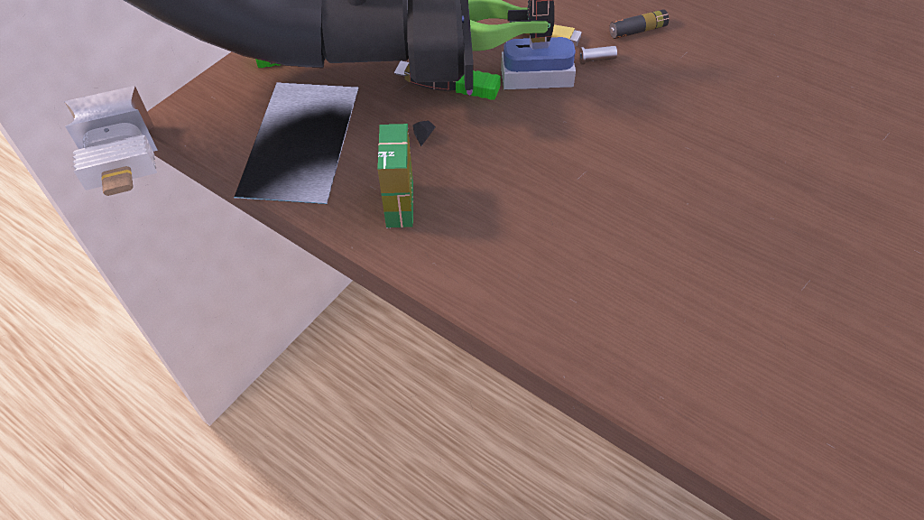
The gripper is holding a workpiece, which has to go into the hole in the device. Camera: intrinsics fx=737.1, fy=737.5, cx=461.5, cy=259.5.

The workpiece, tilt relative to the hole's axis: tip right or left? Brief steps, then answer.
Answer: Tip at (540, 47)
30 mm back along its center line: (540, 15)
If it were straight, that would be at (543, 14)
The difference has a component of 2.1 px left
At about 1.33 px/mm, that's 2.1 / 1.33 = 1.6 mm
Its top leans asin(1.6 / 30) = 3° that way, so its tip points right
Answer: Right

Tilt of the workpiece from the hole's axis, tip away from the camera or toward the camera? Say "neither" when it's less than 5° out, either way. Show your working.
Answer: Tip at (540, 47)
30 mm back along its center line: (540, 15)
If it were straight, that would be at (543, 14)
The difference has a component of 0.7 px toward the camera
At about 0.81 px/mm, that's 0.7 / 0.81 = 0.9 mm
Its top leans asin(0.9 / 30) = 2° that way, so its tip points away from the camera
Answer: neither

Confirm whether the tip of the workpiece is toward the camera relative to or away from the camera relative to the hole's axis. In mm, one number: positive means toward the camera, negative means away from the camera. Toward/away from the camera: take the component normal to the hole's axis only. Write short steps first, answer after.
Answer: Tip at (540, 47), hole at (526, 46)
Gap along the axis ≈ 0.5 mm
Pushed straight in, it lands at (540, 48)
Its miss has a component of 1.1 px toward the camera
Scale that way ≈ 0.8 px/mm
Offset = 1.1 / 0.8 = 1.4 mm
Answer: 1.4

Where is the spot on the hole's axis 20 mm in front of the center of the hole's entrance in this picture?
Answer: (527, 24)

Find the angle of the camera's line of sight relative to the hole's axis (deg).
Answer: 53°

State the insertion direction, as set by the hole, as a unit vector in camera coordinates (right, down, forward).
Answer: [0.01, 0.59, 0.80]

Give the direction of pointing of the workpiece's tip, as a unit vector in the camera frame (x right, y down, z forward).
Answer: [0.06, 0.57, 0.82]

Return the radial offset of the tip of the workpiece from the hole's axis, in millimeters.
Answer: 11.0 mm
